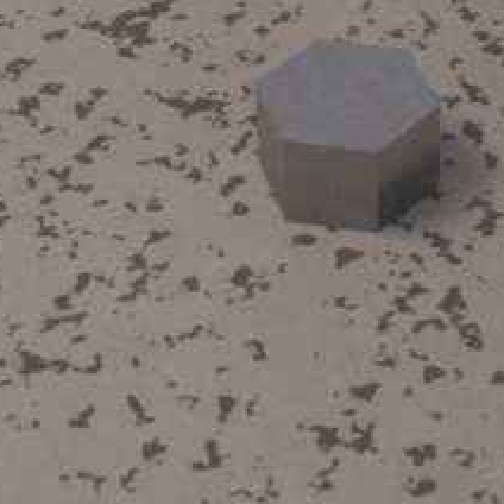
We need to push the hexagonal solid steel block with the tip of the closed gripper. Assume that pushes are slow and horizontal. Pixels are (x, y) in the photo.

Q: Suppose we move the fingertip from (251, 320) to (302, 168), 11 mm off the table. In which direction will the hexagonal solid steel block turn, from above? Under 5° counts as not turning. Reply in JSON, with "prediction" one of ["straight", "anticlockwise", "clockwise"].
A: {"prediction": "clockwise"}
